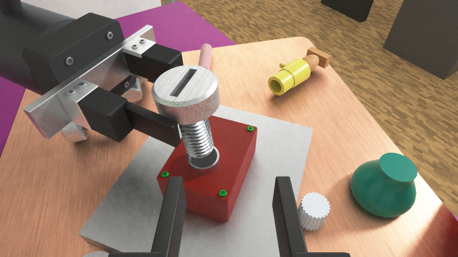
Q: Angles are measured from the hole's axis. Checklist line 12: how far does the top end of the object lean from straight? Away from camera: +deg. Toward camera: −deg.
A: 3°
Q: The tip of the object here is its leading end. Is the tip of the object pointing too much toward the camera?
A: Yes
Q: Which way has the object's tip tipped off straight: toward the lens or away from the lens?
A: Toward the lens, by 3°.
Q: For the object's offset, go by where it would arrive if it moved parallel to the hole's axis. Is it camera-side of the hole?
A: Yes.
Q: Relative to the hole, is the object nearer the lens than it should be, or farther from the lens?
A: Nearer
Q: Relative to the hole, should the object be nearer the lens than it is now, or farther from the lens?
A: Farther
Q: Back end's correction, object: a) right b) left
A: a
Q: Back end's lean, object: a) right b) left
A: b
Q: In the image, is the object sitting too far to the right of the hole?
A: No
